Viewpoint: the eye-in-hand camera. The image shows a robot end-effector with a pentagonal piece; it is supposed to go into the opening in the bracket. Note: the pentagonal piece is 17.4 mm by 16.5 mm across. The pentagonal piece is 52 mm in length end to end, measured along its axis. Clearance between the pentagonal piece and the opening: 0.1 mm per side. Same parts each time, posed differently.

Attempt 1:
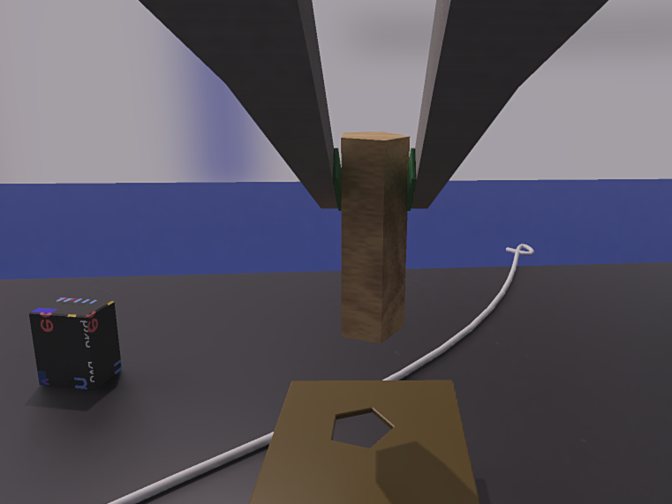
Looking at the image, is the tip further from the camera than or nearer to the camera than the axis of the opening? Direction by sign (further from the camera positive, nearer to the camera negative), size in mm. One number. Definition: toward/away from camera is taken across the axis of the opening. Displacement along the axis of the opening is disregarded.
0.6
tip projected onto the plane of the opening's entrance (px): (370, 424)
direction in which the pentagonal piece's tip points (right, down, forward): [-0.03, 0.97, 0.25]

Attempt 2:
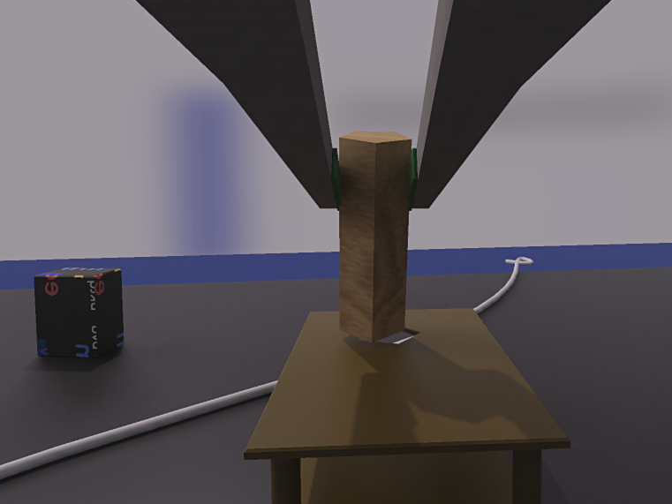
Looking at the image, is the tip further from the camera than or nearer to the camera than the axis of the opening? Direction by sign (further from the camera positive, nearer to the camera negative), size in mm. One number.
-0.9
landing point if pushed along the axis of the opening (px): (372, 334)
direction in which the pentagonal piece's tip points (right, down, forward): [-0.03, 0.96, 0.29]

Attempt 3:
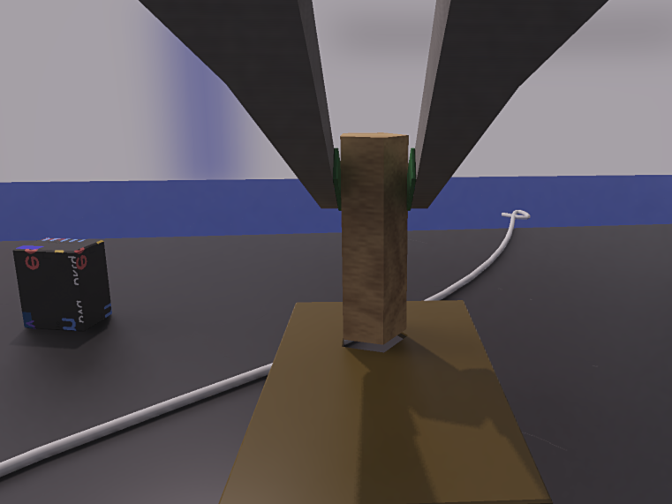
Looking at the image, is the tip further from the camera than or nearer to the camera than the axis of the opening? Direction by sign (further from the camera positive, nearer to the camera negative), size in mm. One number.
0.0
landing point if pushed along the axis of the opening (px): (372, 336)
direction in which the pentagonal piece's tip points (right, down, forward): [-0.01, 0.98, 0.20]

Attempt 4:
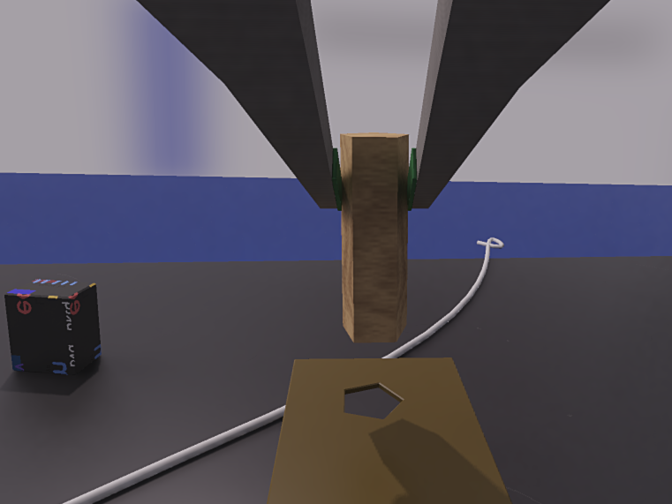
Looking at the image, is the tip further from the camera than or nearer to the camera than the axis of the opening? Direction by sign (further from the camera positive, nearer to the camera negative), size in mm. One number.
-5.3
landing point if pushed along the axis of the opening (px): (371, 411)
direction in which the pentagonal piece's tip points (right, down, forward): [-0.01, 0.98, 0.20]

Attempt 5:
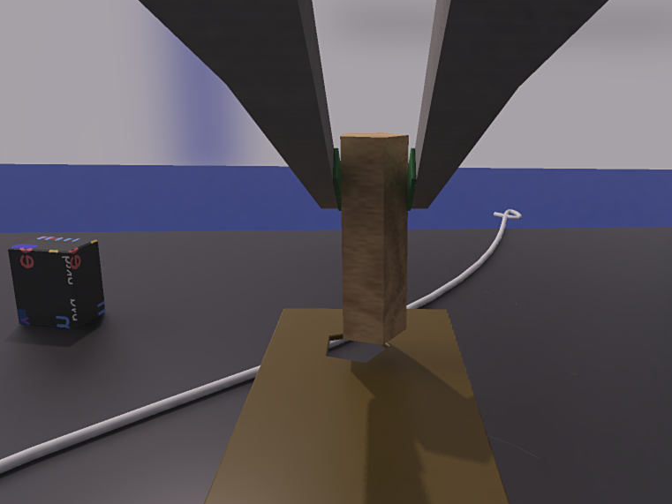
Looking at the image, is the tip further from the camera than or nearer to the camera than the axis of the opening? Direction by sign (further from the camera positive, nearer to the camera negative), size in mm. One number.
-4.0
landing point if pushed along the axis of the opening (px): (371, 352)
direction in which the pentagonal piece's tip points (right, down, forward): [-0.01, 0.98, 0.20]

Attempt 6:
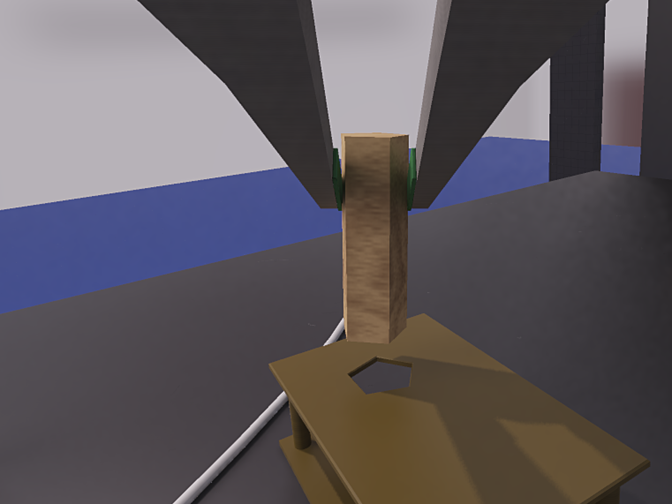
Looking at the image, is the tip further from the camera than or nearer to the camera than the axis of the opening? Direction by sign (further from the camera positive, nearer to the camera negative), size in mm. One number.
3.0
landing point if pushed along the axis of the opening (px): (376, 368)
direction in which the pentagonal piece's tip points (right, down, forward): [-0.01, 0.98, 0.20]
